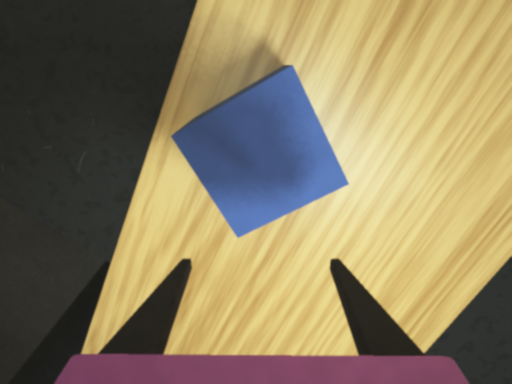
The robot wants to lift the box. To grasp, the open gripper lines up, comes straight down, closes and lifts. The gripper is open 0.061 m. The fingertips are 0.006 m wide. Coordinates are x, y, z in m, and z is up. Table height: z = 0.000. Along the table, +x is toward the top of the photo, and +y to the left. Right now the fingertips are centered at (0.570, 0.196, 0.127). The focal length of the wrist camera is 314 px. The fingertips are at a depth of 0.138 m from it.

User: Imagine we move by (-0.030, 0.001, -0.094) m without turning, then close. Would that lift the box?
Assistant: No

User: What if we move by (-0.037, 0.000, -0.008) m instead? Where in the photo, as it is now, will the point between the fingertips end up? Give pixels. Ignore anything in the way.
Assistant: (261, 315)

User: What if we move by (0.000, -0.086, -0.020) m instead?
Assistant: (434, 241)
